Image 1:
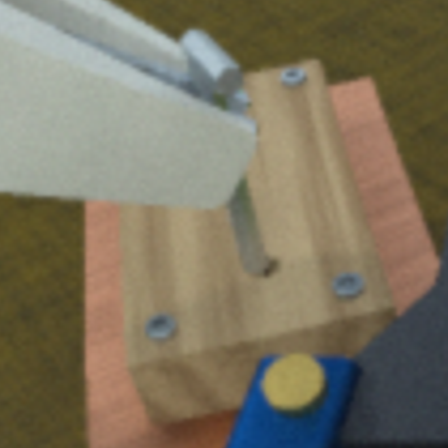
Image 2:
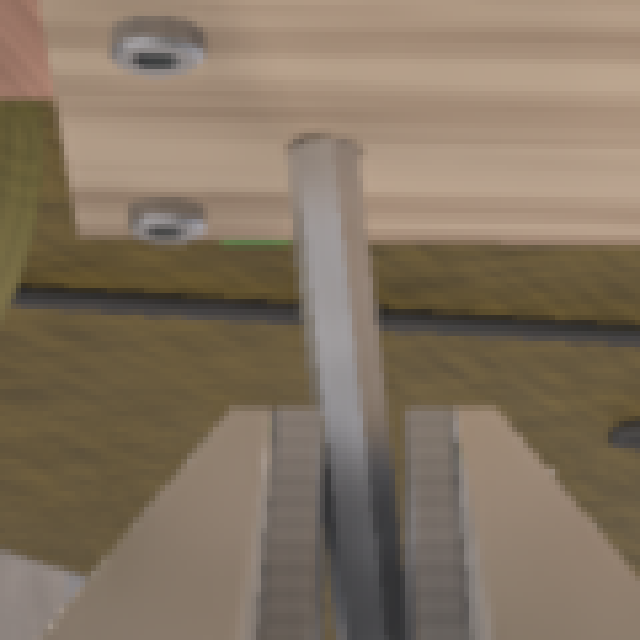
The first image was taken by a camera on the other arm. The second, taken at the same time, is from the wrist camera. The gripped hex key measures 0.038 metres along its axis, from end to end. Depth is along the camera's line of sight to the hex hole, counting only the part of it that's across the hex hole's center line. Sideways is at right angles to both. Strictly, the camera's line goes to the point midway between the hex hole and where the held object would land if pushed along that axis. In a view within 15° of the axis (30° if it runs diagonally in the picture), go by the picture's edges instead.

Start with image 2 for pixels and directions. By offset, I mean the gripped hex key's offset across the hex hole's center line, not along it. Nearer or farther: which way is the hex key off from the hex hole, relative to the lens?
Nearer
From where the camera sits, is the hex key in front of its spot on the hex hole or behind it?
in front
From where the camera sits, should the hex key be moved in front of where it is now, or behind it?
behind
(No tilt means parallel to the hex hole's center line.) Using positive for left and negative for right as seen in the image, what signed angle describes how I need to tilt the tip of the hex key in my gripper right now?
-6.0°
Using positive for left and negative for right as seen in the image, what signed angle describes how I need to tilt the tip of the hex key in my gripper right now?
-6.0°
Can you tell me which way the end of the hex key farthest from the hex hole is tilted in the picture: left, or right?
Right
